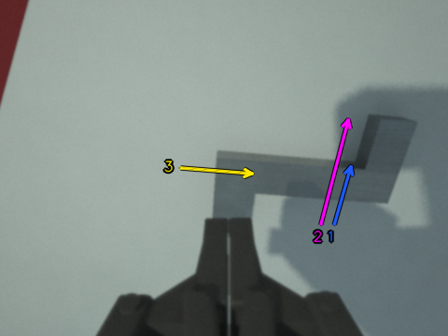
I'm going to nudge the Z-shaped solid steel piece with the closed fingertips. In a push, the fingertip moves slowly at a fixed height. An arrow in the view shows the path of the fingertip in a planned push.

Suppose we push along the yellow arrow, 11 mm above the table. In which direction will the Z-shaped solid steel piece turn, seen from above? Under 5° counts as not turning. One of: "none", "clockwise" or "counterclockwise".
none
